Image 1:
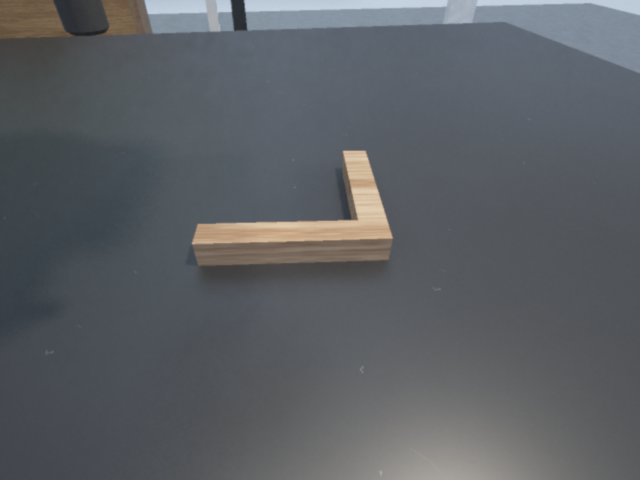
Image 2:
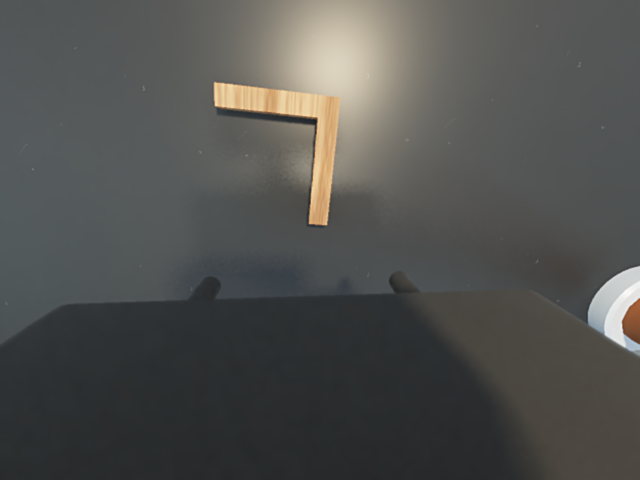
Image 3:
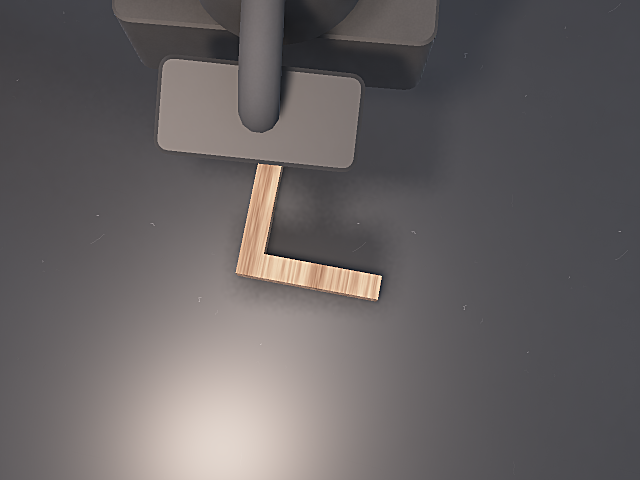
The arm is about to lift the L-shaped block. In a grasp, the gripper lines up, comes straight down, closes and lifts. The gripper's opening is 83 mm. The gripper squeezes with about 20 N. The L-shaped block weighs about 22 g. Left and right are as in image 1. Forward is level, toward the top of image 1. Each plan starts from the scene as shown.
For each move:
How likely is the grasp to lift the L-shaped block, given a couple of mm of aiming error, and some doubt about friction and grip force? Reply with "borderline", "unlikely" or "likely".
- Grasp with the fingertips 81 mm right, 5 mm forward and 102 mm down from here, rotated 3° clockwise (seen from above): borderline
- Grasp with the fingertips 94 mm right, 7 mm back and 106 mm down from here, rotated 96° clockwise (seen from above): unlikely
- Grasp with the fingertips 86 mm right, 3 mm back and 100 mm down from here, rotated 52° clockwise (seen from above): unlikely
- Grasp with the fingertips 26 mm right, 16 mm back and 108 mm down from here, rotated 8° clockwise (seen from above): likely
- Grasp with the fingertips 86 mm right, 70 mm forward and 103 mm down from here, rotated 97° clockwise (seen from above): likely
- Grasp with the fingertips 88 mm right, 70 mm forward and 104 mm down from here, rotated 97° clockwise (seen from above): likely
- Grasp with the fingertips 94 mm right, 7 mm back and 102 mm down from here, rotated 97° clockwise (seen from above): unlikely
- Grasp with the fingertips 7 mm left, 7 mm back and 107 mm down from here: unlikely
